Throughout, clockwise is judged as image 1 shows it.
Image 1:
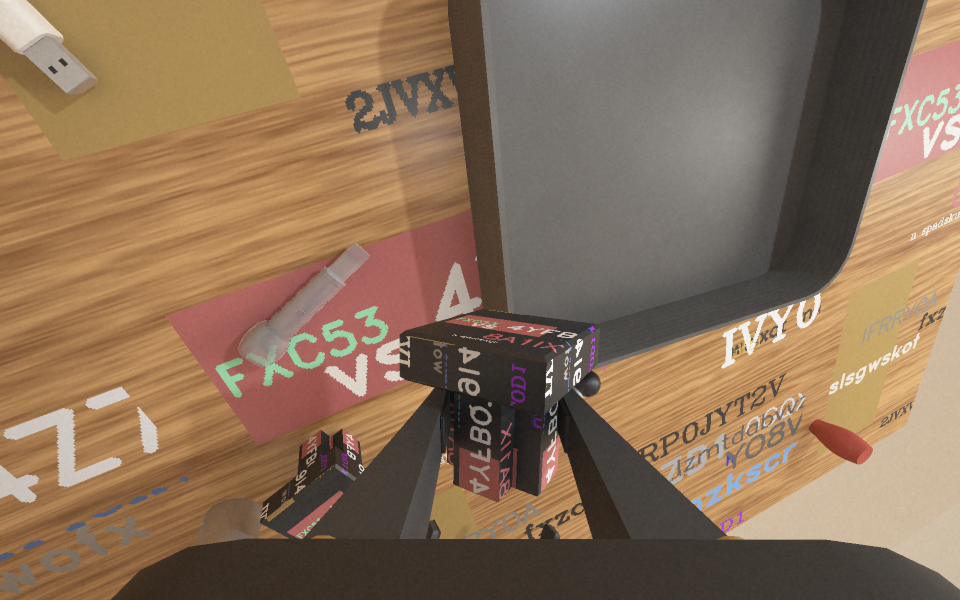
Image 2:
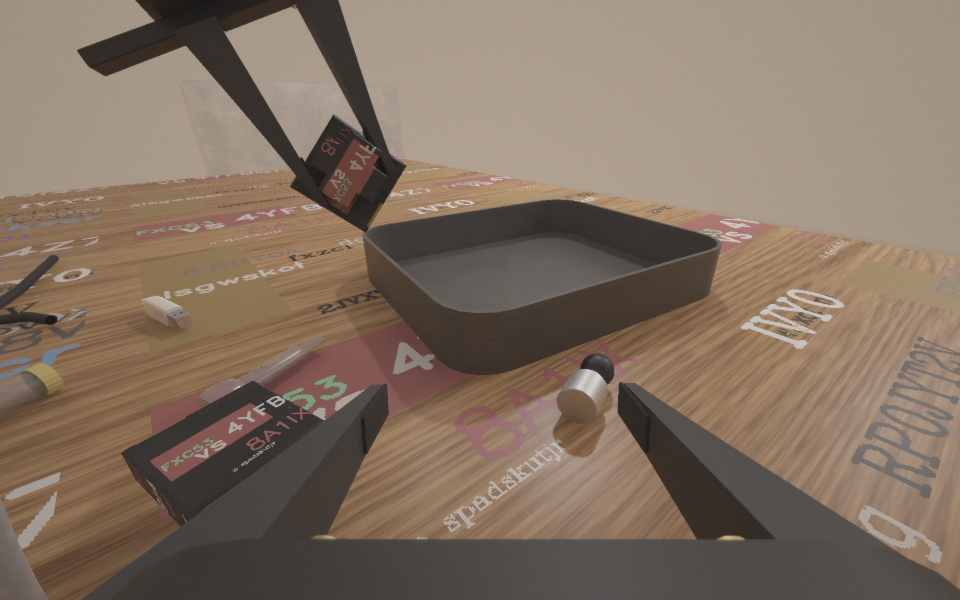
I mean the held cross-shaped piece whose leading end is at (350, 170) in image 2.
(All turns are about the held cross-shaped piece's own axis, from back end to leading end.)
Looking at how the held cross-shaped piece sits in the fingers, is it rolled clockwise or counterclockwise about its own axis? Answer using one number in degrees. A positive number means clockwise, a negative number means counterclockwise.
+29.9

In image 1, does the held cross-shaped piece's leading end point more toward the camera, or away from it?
away
